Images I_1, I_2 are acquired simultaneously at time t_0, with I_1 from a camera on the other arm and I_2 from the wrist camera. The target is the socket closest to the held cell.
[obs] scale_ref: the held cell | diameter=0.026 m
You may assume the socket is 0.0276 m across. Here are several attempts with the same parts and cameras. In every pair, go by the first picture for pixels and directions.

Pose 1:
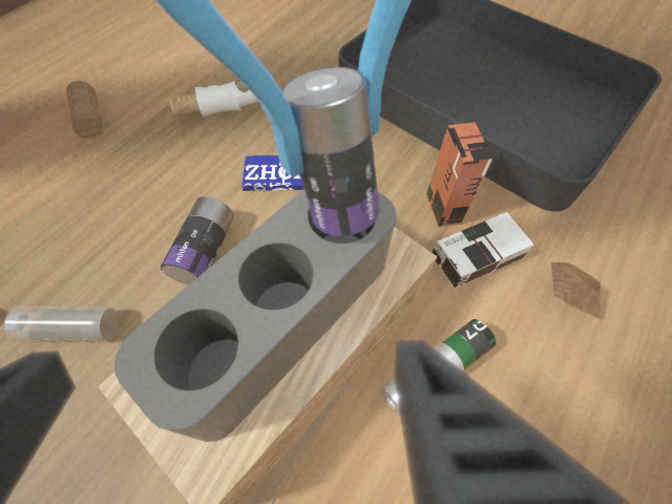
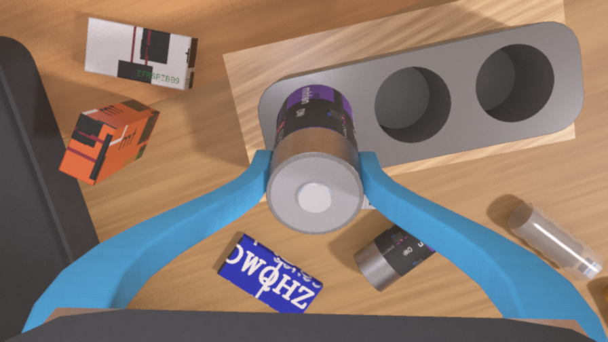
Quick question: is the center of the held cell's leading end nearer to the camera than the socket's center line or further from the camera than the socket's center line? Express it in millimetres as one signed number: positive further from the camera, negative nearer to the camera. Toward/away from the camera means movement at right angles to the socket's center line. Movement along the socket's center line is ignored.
-3
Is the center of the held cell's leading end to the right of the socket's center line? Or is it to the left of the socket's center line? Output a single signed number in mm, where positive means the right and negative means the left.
2
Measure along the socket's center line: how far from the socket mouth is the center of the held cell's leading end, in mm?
6 mm

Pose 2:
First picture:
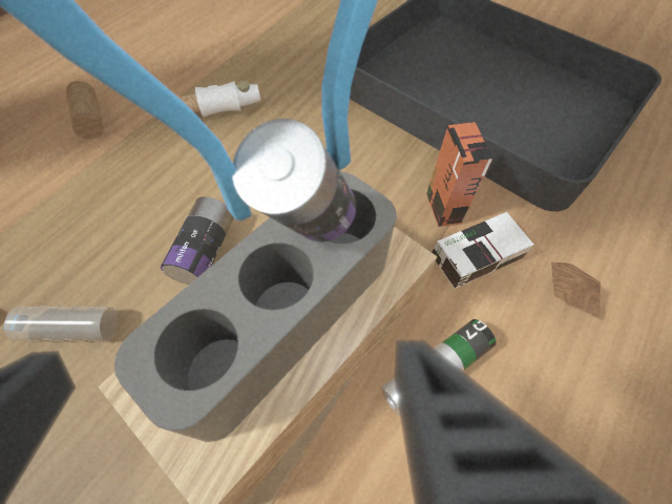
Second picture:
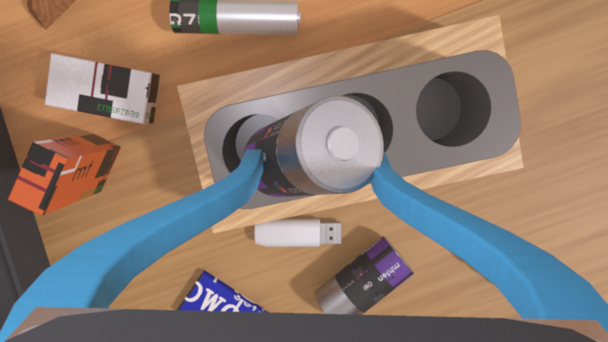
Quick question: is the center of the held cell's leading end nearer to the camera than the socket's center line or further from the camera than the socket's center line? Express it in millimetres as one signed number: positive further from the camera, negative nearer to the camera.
-2
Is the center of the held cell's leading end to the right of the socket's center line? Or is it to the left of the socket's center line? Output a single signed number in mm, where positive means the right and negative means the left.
-8
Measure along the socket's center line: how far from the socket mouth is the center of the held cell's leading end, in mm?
7 mm

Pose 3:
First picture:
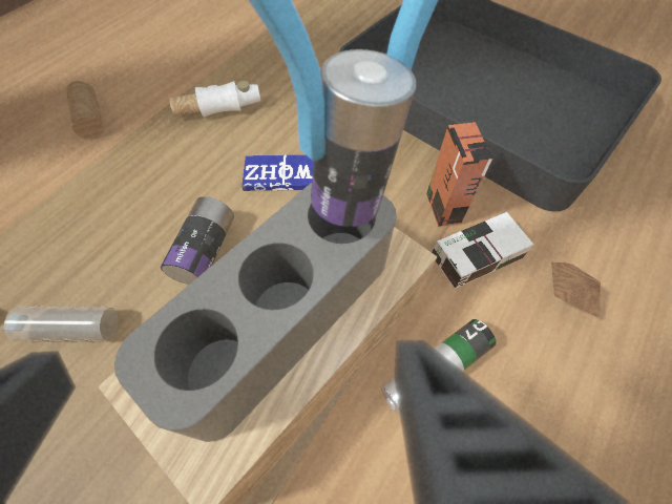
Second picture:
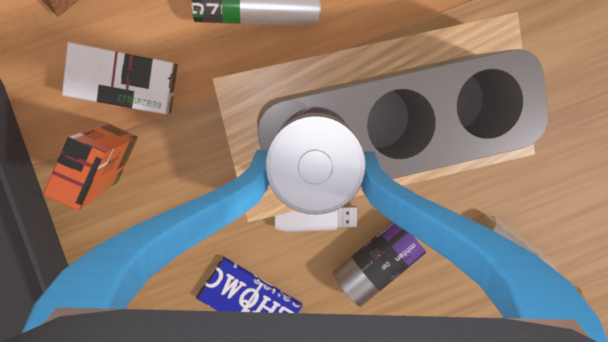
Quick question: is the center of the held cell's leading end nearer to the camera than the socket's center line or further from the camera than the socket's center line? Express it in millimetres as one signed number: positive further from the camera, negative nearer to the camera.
-2
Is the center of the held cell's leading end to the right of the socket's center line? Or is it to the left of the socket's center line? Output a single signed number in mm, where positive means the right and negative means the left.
1
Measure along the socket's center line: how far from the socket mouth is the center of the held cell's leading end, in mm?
13 mm
